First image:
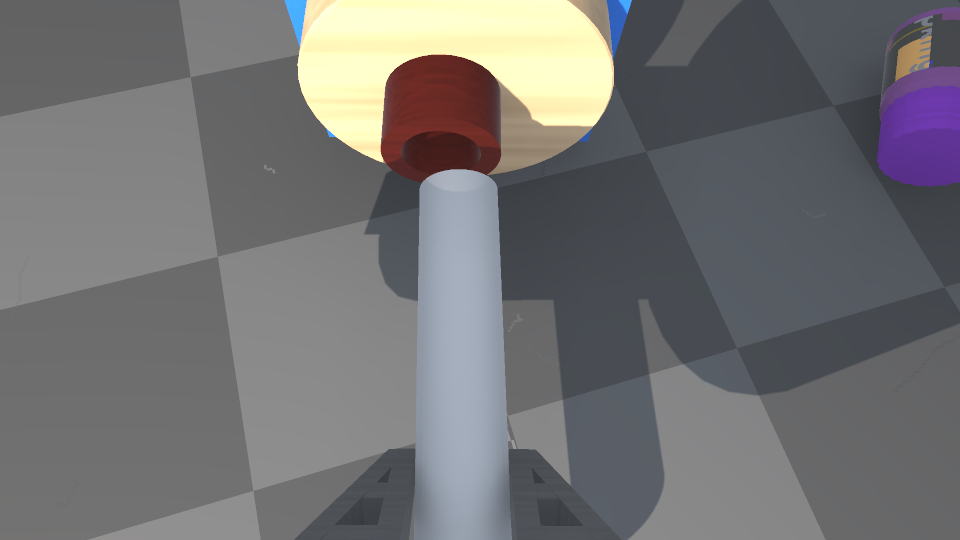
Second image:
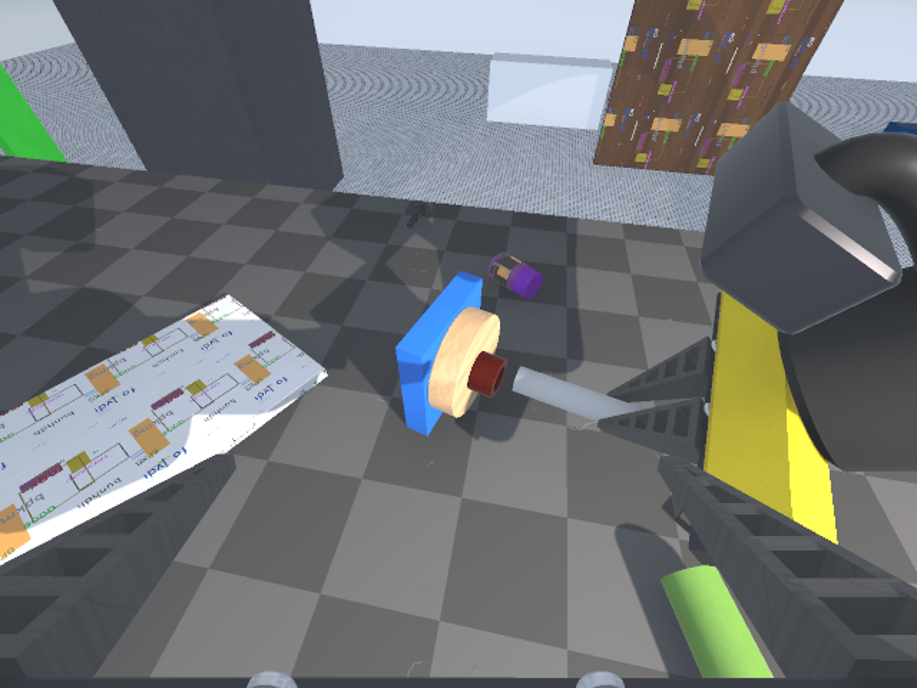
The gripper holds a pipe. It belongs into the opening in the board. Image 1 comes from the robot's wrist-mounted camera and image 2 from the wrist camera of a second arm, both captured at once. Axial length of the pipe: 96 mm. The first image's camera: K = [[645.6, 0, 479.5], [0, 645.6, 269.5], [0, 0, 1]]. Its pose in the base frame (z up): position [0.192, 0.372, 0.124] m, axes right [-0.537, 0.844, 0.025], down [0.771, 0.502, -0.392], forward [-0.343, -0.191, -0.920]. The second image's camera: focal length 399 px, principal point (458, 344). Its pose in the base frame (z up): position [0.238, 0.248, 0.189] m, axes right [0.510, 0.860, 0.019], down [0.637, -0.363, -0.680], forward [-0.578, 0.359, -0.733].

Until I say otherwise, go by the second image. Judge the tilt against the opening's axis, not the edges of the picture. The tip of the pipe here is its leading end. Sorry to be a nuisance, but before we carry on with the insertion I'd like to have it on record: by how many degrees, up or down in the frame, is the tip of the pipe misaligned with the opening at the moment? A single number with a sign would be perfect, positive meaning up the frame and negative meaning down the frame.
-2°

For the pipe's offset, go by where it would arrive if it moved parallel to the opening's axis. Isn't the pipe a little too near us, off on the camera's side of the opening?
No

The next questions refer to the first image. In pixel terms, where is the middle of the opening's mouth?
(441, 154)

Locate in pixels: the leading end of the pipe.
(458, 190)

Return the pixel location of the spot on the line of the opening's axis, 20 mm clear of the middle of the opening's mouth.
(437, 255)

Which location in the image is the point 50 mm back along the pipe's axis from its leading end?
(462, 497)

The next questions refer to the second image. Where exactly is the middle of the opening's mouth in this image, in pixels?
(499, 379)

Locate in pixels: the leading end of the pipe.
(517, 378)

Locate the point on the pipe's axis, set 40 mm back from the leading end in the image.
(595, 406)

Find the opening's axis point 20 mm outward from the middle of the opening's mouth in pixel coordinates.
(535, 393)

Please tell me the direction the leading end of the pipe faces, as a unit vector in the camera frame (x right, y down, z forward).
[-0.90, -0.31, 0.30]

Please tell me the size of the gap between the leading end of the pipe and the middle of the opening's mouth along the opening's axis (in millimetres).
8 mm

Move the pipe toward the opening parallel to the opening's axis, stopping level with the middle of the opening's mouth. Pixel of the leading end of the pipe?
(501, 372)

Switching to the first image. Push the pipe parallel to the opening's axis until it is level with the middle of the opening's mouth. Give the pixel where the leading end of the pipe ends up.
(459, 149)

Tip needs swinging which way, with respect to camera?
Toward the camera.

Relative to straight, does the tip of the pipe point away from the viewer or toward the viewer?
away

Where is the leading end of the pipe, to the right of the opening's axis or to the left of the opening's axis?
Right

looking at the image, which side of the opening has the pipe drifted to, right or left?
right
